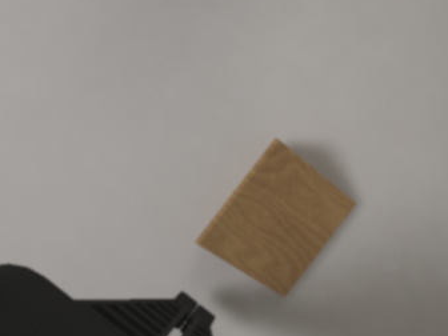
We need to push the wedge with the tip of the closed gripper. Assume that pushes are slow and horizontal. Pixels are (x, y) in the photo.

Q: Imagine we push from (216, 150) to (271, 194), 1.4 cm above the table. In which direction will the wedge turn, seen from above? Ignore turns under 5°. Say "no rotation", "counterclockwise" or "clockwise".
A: clockwise
